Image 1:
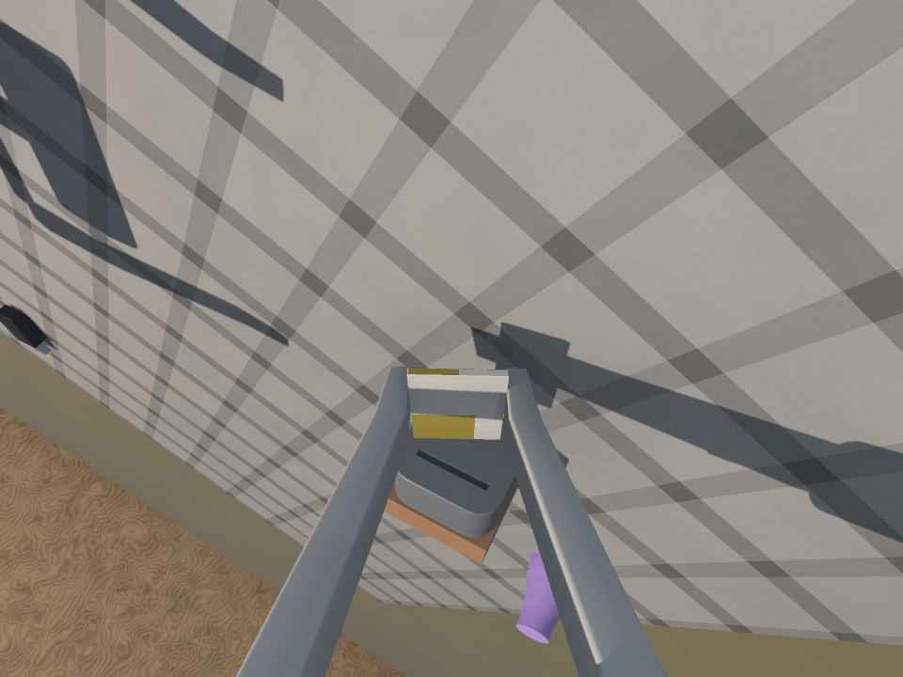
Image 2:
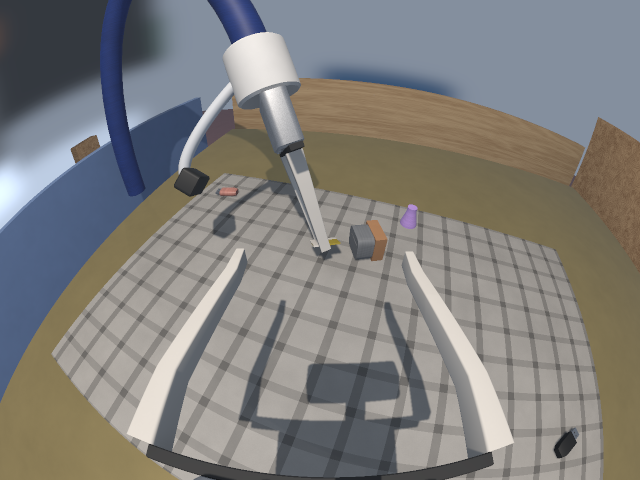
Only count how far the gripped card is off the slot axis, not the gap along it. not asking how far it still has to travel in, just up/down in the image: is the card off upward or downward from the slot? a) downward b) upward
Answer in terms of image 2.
a

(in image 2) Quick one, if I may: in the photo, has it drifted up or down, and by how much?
Down, 1 mm

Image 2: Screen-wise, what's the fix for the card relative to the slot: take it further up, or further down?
Take it further up on the screen.

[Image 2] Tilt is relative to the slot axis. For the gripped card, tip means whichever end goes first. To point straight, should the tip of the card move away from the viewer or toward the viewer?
toward

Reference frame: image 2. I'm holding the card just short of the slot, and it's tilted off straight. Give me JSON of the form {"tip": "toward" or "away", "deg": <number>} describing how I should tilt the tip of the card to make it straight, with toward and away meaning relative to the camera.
{"tip": "toward", "deg": 3}
